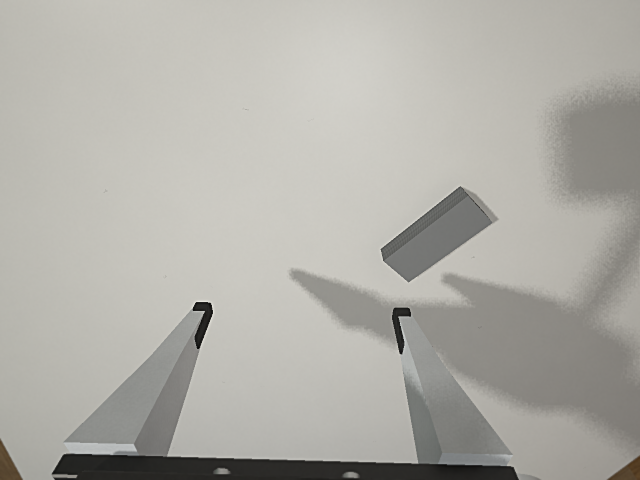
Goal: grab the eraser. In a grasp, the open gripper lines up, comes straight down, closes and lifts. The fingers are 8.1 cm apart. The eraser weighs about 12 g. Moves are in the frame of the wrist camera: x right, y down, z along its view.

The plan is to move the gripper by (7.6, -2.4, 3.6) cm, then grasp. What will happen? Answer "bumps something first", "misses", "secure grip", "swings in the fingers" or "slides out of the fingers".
secure grip

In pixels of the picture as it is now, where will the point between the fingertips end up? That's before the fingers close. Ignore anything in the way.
(443, 252)

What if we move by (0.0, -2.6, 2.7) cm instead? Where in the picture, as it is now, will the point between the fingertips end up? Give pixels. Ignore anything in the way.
(305, 251)

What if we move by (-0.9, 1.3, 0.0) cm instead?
(282, 338)

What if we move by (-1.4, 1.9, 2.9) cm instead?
(279, 335)
